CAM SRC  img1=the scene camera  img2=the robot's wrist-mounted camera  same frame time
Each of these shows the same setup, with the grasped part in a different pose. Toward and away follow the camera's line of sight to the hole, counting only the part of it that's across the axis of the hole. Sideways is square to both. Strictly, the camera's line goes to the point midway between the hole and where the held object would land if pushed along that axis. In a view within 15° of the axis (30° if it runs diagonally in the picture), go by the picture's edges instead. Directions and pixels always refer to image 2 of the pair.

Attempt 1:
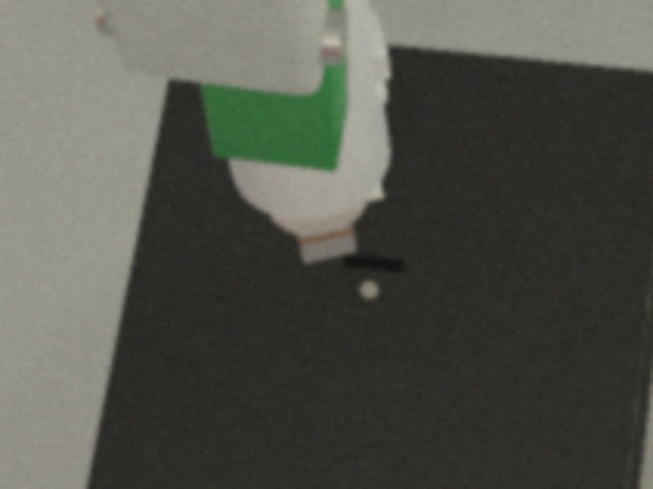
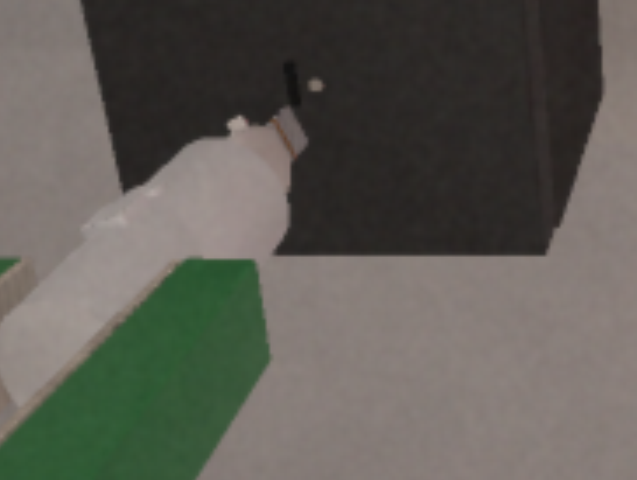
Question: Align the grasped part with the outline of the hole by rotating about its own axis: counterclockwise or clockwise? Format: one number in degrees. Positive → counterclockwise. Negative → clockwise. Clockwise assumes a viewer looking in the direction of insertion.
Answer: -20
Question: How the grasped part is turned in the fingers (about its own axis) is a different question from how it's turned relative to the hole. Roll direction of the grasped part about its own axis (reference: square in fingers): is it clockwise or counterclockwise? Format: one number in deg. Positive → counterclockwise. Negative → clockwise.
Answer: 20
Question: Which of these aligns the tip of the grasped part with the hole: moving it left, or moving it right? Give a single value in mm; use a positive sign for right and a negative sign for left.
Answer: -4.4
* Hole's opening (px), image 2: x=292, y=84
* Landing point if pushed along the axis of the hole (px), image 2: x=304, y=115

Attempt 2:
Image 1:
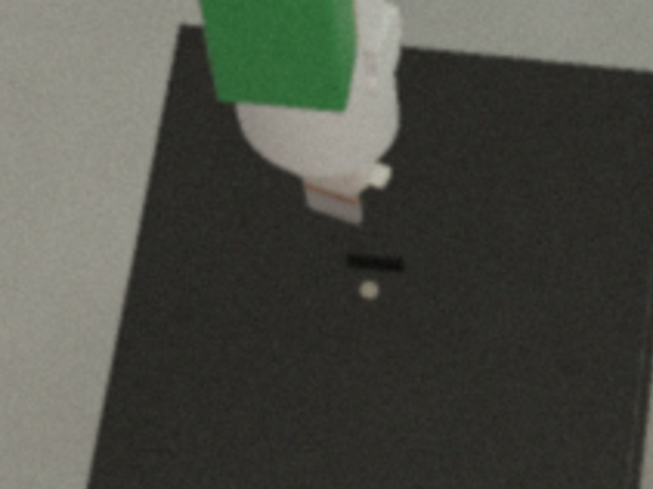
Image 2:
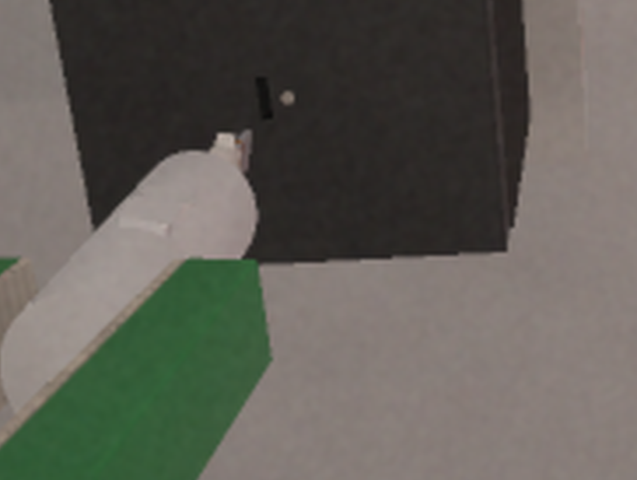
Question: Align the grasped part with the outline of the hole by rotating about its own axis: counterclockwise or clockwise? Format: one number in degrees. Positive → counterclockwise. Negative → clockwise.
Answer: 15
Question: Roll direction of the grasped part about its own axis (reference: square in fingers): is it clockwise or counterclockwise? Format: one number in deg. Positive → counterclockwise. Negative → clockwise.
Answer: -15
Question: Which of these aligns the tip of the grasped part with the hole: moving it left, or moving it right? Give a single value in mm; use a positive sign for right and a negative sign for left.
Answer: -0.5
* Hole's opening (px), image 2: x=264, y=98
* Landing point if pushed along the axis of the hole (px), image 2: x=269, y=119

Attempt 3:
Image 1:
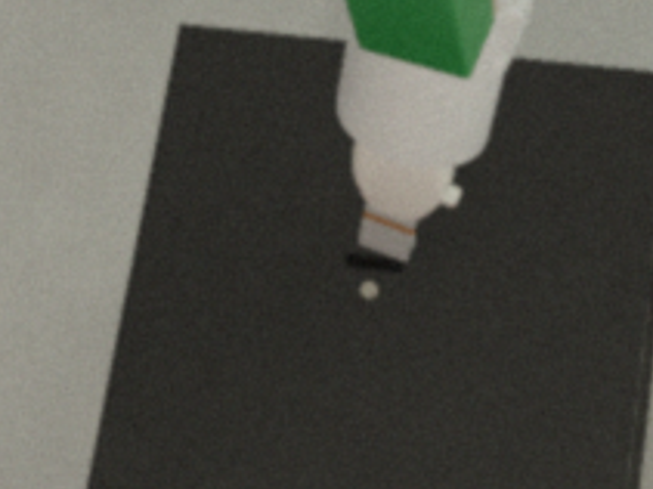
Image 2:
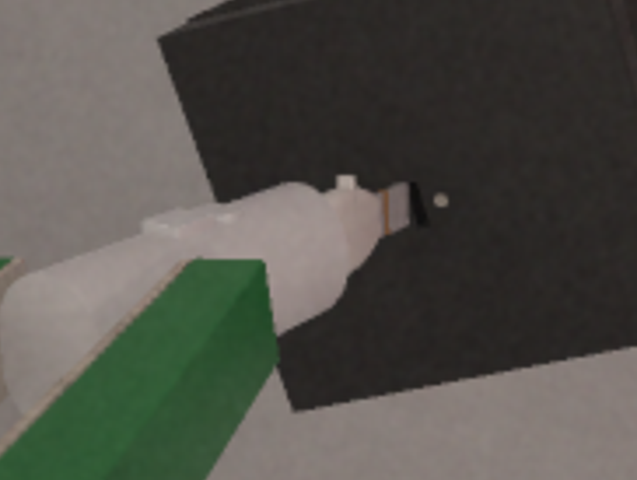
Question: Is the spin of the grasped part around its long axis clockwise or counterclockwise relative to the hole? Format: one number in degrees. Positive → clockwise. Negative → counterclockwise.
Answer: 13
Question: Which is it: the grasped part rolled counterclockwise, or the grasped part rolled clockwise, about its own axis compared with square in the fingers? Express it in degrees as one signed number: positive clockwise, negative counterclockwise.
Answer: 1
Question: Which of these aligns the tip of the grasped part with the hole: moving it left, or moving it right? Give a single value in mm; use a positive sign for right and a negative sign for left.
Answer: 1.4
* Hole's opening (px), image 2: x=417, y=205
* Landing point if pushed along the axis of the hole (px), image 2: x=408, y=199

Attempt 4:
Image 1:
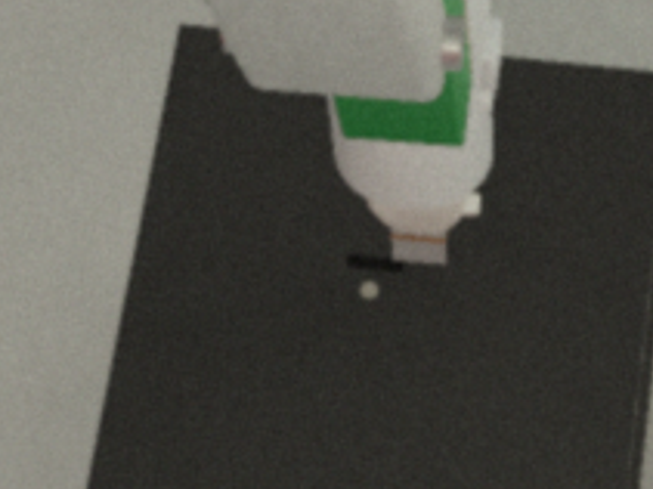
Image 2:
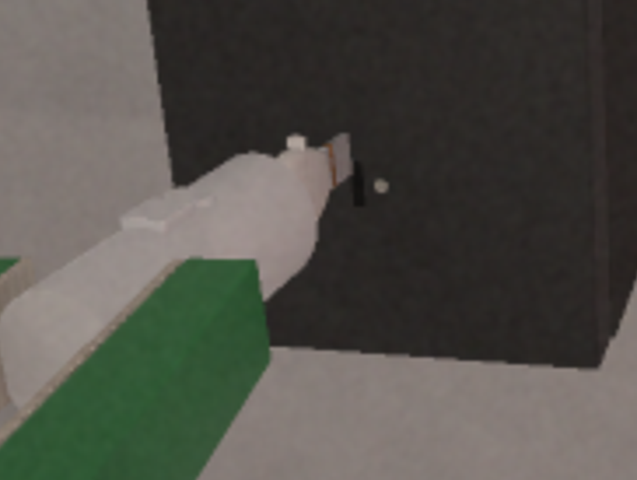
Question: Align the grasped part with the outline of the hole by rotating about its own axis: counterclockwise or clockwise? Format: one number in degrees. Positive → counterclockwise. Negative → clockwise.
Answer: -1
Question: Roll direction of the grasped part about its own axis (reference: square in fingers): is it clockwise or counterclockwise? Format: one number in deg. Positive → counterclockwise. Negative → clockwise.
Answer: 0
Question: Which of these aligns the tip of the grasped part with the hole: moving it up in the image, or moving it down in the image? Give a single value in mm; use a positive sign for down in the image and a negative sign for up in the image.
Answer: 4.4
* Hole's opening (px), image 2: x=357, y=184
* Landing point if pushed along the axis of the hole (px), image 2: x=351, y=148

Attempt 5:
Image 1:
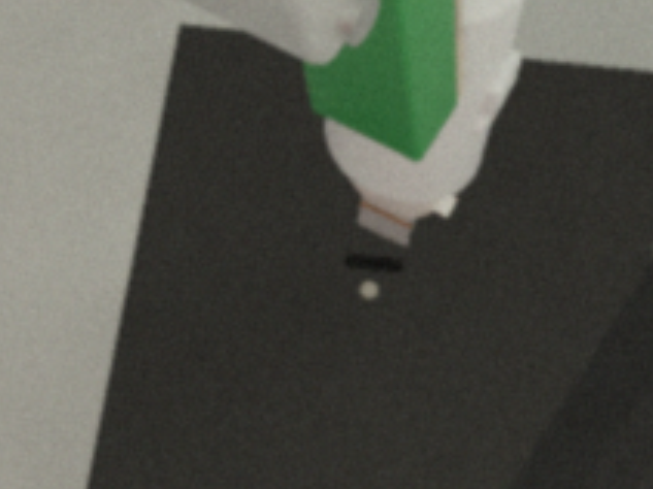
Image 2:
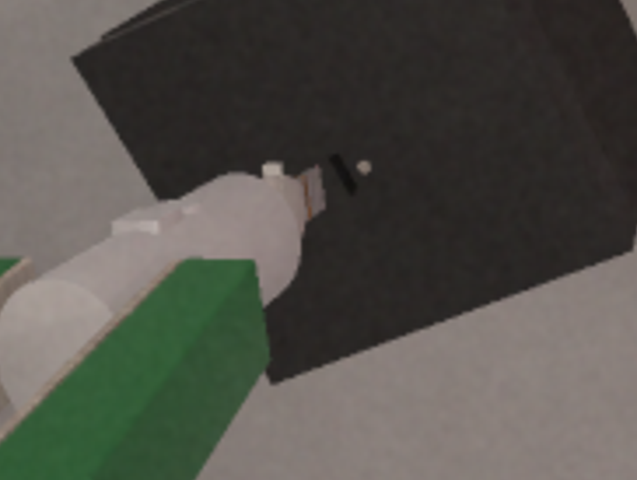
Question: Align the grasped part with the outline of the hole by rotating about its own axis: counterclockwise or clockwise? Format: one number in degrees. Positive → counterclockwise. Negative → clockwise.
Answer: 18
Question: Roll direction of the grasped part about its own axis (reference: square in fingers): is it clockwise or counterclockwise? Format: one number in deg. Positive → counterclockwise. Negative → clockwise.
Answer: 4
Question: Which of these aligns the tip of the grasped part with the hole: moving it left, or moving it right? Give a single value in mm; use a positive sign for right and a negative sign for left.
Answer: 1.7
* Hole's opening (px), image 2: x=344, y=174
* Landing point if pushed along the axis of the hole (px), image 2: x=334, y=168
